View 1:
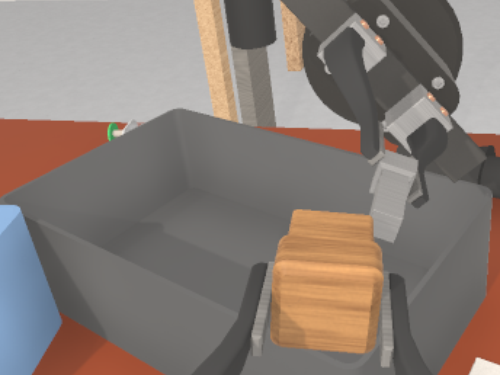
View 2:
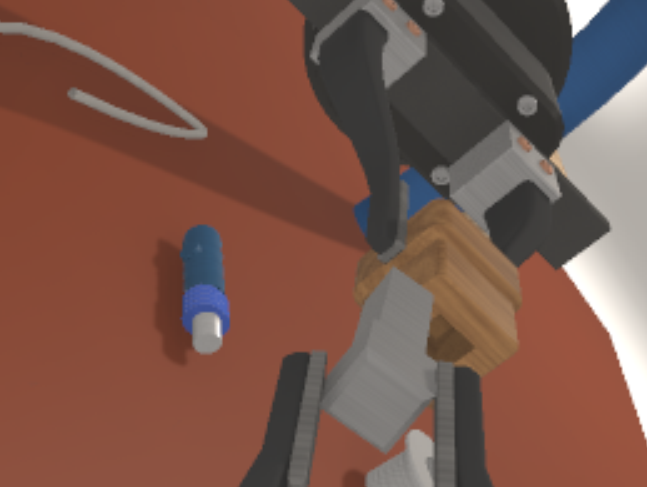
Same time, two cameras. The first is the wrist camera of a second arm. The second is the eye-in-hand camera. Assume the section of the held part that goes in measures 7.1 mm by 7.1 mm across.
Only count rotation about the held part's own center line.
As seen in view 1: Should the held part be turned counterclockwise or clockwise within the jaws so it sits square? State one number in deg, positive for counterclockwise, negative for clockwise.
-32
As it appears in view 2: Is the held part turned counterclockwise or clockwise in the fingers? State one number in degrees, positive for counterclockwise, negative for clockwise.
-32
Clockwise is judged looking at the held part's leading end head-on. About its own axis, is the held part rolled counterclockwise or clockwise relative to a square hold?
Counterclockwise
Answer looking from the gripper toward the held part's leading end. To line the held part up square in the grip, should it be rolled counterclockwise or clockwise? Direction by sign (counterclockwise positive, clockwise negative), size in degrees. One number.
32
